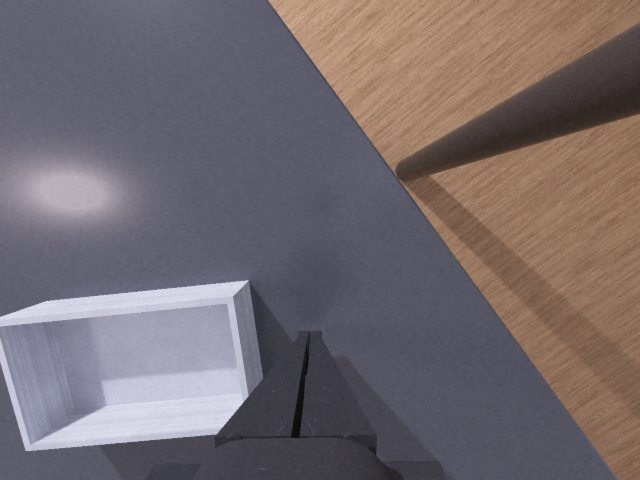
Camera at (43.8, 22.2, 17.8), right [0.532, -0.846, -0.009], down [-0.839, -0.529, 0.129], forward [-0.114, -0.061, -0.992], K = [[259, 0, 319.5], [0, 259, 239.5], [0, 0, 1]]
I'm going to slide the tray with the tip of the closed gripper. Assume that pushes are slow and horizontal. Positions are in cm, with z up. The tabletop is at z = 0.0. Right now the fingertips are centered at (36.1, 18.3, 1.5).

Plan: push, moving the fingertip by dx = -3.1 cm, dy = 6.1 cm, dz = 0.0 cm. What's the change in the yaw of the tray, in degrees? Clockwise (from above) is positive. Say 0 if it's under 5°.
-8

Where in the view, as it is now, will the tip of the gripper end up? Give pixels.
(207, 327)

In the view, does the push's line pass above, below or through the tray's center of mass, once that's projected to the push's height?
Above it

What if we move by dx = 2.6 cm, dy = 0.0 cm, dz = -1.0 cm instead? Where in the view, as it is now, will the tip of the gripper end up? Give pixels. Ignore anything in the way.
(331, 298)

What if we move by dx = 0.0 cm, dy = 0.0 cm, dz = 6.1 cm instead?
(303, 406)

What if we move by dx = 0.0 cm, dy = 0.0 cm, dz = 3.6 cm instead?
(307, 369)
